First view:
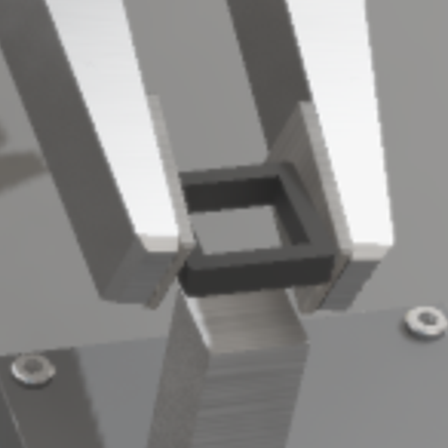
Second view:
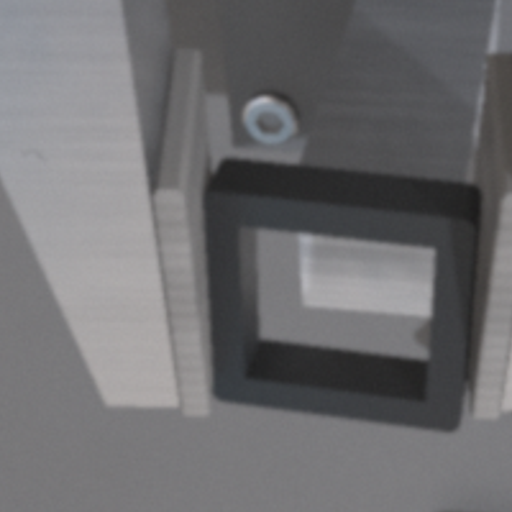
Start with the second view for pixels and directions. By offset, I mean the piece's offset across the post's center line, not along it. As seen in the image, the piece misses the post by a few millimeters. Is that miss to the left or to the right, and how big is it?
To the left, 2 mm
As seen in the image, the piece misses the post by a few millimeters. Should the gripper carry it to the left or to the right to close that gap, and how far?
To the right, 2 mm
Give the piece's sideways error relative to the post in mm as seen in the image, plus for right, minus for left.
-2 mm
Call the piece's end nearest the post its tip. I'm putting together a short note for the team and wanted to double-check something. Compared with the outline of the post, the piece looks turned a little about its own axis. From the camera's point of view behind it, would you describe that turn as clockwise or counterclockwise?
Clockwise
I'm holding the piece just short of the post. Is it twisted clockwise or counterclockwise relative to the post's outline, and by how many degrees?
Clockwise, 2.0 degrees.
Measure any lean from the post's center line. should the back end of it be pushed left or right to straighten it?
right
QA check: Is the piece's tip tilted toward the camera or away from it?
The tip is tilted 2.5° away from the camera.
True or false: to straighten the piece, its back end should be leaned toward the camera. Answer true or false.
false
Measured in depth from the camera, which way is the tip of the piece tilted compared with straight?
Away from the camera
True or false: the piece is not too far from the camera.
True
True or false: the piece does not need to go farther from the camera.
False
